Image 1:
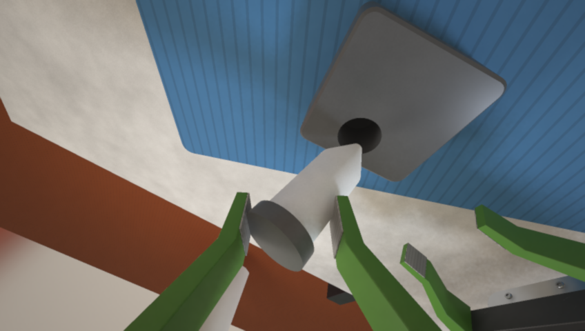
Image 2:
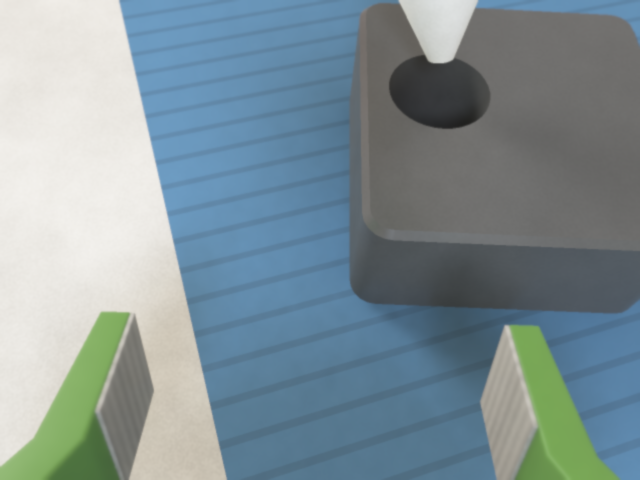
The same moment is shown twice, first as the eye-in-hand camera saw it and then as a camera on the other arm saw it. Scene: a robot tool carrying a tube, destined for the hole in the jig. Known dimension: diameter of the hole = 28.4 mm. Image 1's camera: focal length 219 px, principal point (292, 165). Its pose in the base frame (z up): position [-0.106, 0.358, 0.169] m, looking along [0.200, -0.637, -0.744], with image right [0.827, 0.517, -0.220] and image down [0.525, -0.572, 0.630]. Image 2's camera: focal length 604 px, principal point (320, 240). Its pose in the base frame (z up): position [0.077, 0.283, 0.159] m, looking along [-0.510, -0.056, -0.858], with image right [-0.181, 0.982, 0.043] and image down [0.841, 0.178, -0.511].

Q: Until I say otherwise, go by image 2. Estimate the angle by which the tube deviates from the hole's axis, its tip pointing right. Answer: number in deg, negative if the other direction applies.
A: 16

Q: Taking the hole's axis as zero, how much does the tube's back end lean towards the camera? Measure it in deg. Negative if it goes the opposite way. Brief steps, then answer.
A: If it were straight, the tube would be seen about 49° from end-on
It's seen about 69° from end-on
Its back end leans 69 - 49 = 20° farther from the camera, so its tip points closer to the camera
Final answer: -20

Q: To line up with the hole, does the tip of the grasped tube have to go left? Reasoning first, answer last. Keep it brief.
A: Tip at (440, 58), hole at (439, 89)
Gap along the axis ≈ 11.0 mm
Pushed straight in, it lands at (432, 88)
Its miss has a component of 7.4 px left
Scale that way ≈ 3.62 px/mm
Offset = 7.4 / 3.62 = 2.0 mm
Final answer: No
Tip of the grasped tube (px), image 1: (356, 148)
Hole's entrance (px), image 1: (359, 137)
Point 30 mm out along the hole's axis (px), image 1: (359, 165)
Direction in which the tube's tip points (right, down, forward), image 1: [0.61, -0.53, 0.59]
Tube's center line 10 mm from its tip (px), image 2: (440, 19)
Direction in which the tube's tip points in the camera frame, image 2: [0.14, 0.80, 0.59]
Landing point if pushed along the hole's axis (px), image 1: (356, 138)

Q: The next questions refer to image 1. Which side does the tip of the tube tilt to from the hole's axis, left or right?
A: Right

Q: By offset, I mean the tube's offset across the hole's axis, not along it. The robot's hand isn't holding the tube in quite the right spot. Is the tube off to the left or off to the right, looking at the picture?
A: It's off to the left.

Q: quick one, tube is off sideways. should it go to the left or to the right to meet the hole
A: to the right
